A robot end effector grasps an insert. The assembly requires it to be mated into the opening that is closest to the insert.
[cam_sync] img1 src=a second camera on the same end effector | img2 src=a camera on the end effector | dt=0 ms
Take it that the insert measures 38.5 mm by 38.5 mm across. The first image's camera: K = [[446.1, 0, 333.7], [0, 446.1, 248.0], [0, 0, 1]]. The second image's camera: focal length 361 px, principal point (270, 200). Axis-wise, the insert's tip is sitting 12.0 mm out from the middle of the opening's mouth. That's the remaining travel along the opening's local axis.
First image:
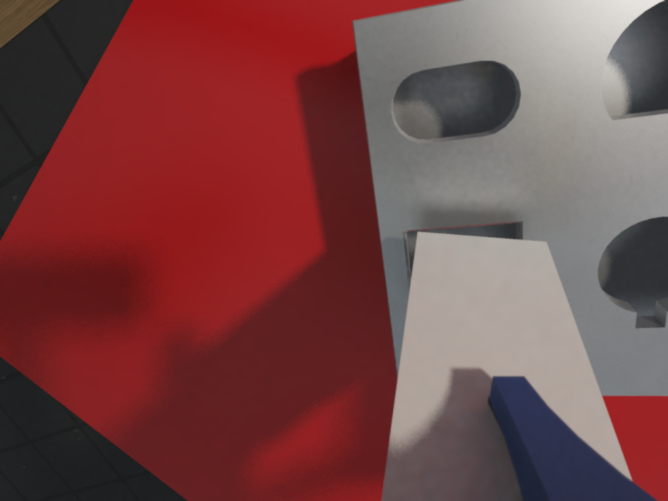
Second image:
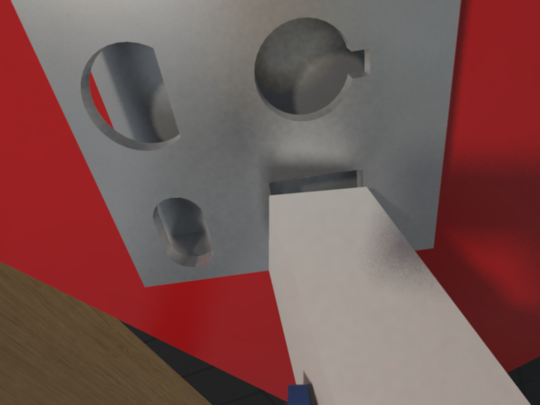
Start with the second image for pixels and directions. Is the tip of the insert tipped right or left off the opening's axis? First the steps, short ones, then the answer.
Tip at (314, 228)
50 mm back along its center line: (359, 330)
If it were straight, that would be at (336, 328)
The difference has a component of 21.7 px right
At about 3.37 px/mm, that's 21.7 / 3.37 = 6.4 mm
Its rear end leans asin(6.4 / 50) = 7° that way, so its tip points left
Answer: left

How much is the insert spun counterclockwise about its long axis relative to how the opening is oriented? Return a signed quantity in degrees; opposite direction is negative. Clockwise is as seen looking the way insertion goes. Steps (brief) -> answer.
Across its tip, its midline runs from (271, 233) to (355, 224)
Matched to the opening, that would run from (271, 238) to (356, 219)
So it's rolled about 9° clockwise
Answer: -9

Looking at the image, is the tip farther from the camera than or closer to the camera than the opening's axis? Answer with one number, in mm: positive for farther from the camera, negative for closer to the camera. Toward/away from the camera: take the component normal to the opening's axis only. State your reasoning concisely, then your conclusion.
The second image: tip at (314, 228), opening at (318, 215)
The first image: tip at (472, 284), opening at (463, 278)
Let g be the gap along the axis, d the offset away from the second image's camera, and s the offset to the right in the second image
s ≈ -3.0 mm
In the second image it looks 5.0 mm out along the axis: 0.58 g + 0.82 d + 0.01 s = 5.0
In the first image it looks 2.3 mm across the axis (right is positive): -1.0 d = 2.3
Solving: g = 11.9 mm, d = -2.3 mm
Answer: -2.3

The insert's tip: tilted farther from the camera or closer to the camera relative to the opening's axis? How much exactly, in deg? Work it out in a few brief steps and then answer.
If it were straight, the insert would be seen about 37° from end-on
It's seen about 42° from end-on
Its rear end leans 42 - 37 = 5° farther from the camera, so its tip points closer to the camera
Answer: closer, 5 degrees
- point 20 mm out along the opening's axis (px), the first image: (468, 305)
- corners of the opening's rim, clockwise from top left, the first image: (405, 232), (520, 223), (520, 322), (414, 325)
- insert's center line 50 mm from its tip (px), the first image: (480, 403)
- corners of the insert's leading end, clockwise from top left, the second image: (271, 196), (362, 188), (350, 256), (271, 265)
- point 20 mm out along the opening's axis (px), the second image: (325, 243)
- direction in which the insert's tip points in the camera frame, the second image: [-0.17, -0.55, 0.82]
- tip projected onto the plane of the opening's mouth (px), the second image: (310, 212)
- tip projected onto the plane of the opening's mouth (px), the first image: (469, 269)

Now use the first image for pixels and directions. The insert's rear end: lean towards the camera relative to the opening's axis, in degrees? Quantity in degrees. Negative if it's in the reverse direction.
-7

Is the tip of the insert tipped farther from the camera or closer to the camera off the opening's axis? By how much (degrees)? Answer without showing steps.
closer, 7 degrees
